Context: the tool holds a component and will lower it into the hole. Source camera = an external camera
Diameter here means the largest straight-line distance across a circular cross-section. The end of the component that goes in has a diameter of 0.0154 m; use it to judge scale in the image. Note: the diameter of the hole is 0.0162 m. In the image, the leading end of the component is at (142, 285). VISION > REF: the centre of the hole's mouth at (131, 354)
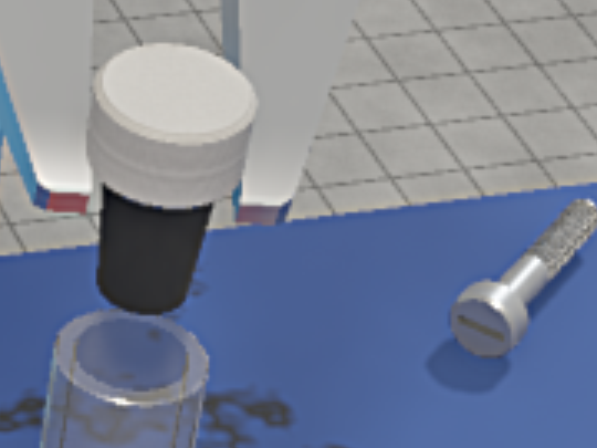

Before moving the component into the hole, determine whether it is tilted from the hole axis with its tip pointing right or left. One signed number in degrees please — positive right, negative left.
-1
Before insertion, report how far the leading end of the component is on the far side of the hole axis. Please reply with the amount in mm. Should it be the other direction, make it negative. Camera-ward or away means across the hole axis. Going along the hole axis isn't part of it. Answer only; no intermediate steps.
0.0
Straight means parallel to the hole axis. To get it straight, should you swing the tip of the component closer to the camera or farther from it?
closer
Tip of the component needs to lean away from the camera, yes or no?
No
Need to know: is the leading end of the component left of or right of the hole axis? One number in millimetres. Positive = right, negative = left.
0.0
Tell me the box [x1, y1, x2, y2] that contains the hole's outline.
[73, 319, 189, 391]
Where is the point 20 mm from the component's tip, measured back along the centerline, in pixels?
(162, 171)
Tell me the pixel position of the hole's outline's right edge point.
(189, 364)
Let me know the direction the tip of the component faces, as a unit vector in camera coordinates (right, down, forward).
[-0.08, 0.78, 0.62]
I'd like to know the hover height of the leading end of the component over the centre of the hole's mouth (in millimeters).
12.1
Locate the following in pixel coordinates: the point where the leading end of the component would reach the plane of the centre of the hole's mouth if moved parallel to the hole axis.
(131, 354)
